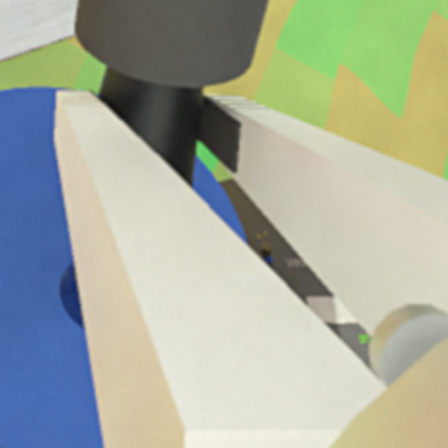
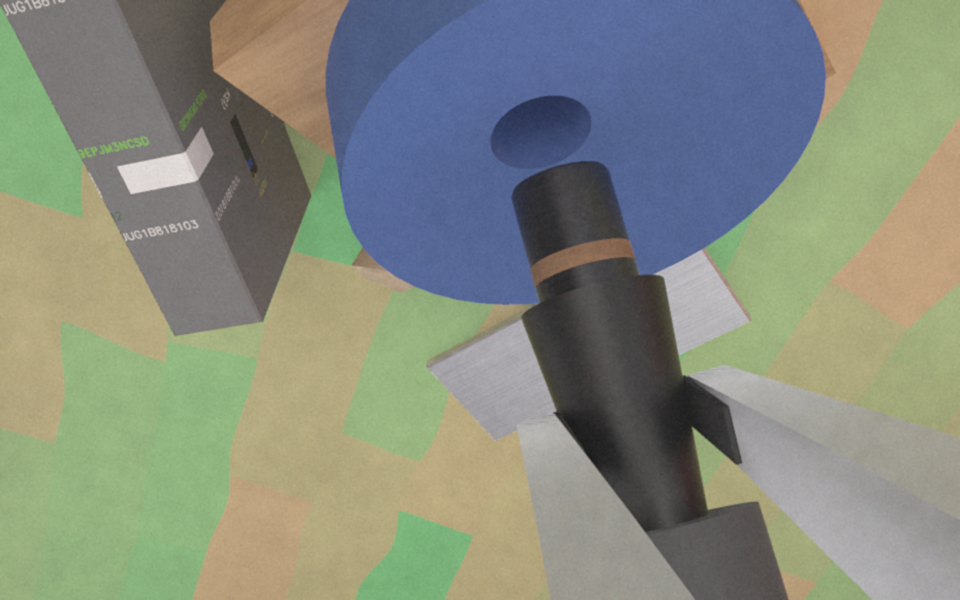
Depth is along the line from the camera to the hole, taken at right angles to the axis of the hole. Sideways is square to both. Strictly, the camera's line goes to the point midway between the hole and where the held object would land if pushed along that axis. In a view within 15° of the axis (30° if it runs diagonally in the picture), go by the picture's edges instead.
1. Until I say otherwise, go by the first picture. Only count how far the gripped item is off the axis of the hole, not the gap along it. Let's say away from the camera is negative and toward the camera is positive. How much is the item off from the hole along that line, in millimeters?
+1.9 mm
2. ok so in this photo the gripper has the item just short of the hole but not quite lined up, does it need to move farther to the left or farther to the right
farther to the left
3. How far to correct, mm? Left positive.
1.0 mm
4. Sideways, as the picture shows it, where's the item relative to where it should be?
Too far right
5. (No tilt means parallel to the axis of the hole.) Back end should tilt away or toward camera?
toward
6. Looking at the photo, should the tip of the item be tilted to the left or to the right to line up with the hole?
To the left.
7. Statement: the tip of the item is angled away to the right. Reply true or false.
true
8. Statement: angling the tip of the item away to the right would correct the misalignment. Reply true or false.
false
